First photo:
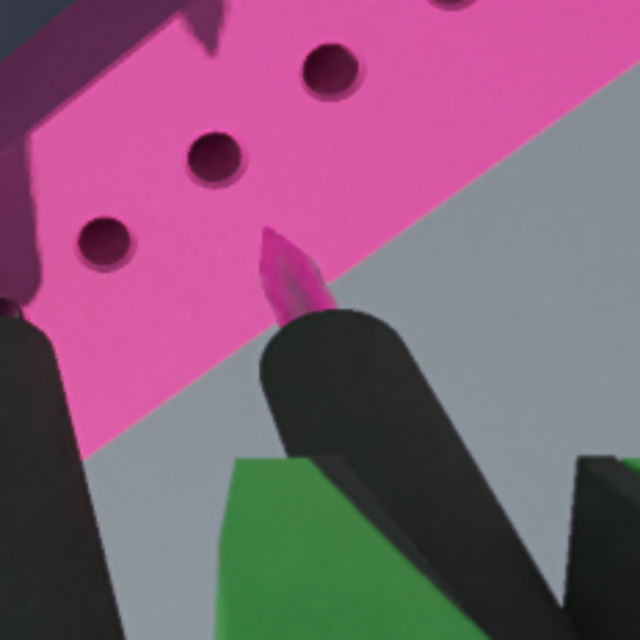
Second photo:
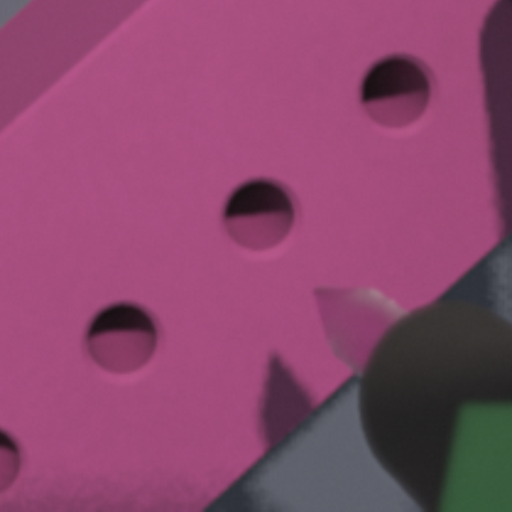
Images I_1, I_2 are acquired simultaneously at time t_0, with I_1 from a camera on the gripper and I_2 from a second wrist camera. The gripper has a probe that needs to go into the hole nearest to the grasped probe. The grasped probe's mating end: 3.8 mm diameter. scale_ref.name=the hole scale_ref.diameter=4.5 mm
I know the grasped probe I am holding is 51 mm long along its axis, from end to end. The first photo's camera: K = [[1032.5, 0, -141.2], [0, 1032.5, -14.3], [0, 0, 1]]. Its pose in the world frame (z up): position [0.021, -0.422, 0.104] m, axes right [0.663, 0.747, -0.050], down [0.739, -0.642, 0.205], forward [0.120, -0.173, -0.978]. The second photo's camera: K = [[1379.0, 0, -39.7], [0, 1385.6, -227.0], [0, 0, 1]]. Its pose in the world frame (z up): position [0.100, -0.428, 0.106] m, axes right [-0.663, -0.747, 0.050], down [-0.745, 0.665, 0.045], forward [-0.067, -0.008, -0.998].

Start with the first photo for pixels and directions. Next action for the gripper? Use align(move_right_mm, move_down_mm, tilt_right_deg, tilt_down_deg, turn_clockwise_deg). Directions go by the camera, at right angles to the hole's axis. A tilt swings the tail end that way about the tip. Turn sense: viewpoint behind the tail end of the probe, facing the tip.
align(-0.1, -0.5, 4, -6, 0)
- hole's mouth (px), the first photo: (216, 159)
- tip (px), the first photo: (266, 228)
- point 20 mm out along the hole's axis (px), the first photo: (307, 275)
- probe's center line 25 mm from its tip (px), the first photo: (398, 507)
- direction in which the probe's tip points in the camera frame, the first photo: [0.12, -0.31, 0.94]
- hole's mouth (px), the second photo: (261, 218)
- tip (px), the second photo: (318, 292)
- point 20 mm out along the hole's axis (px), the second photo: (371, 371)
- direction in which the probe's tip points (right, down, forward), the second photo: [-0.12, 0.07, 0.99]
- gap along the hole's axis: 12 mm
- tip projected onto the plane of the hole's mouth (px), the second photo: (258, 211)
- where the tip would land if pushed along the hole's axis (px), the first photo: (217, 164)
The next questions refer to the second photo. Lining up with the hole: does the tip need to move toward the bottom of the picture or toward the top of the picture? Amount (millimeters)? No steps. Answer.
down, 1 mm
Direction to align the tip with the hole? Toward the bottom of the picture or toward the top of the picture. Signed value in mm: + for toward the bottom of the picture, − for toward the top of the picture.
1
